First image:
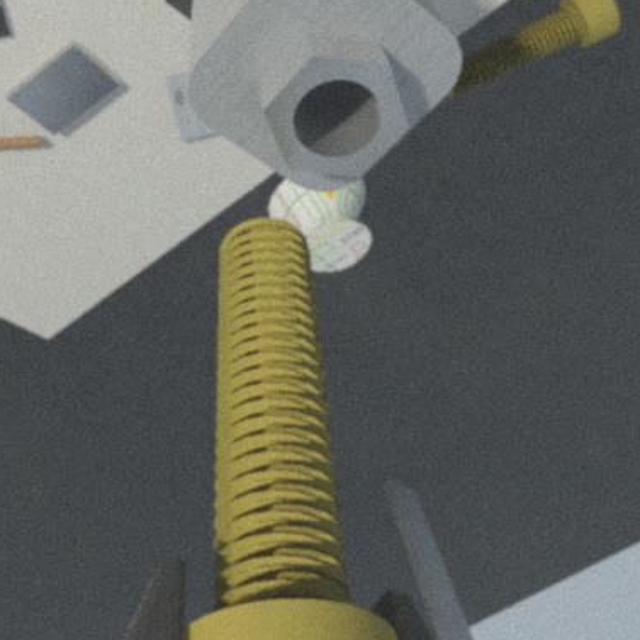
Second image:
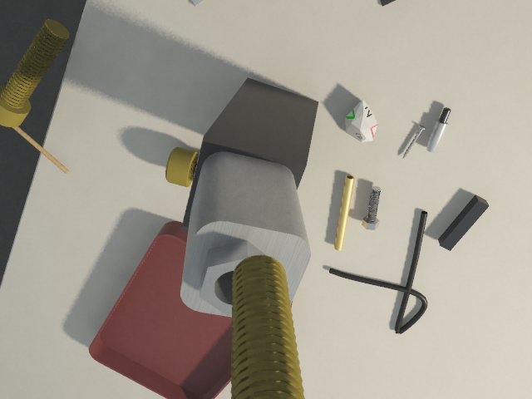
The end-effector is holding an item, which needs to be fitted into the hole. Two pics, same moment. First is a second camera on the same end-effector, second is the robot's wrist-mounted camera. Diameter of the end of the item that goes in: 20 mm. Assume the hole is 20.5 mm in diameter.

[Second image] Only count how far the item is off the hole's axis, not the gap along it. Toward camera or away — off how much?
26 mm toward the camera.

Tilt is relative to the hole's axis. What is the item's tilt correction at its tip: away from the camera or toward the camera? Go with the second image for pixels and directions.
The tip needs 4° toward the camera.

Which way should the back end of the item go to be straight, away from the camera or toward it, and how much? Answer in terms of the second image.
Away from the camera, 4 degrees.

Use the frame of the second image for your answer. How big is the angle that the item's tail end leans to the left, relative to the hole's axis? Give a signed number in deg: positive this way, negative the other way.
0

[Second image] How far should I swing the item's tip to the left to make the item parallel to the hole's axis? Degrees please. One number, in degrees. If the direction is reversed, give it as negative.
0

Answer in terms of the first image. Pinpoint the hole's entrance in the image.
(337, 119)

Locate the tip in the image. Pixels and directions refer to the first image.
(264, 249)

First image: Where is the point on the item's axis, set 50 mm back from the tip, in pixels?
(274, 455)

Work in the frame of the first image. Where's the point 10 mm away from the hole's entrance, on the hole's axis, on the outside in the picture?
(343, 141)

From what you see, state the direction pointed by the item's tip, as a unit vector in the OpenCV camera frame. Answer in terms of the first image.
[-0.04, -0.59, 0.80]

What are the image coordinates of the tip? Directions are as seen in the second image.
(259, 275)

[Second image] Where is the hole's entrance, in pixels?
(237, 288)

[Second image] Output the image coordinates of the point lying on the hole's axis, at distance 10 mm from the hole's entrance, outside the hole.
(237, 304)

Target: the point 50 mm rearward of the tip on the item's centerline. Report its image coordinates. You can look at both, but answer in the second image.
(266, 387)

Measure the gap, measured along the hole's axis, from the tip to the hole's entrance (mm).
21 mm

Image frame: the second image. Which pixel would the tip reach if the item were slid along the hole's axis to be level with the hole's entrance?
(256, 240)

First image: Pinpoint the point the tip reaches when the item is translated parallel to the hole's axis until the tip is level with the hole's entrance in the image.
(260, 194)

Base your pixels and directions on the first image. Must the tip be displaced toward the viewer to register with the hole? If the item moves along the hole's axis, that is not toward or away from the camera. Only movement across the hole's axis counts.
yes

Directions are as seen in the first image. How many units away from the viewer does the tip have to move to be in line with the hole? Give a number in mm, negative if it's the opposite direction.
-17
